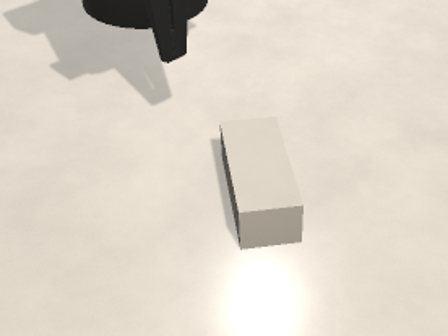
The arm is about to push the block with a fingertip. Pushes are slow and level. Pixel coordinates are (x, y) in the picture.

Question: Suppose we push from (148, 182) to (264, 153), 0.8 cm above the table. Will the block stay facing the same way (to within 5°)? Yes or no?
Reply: No

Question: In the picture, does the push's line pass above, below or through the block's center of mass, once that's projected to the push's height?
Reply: Above it

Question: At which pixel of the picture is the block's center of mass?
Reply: (259, 179)

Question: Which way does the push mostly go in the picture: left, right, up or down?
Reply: right
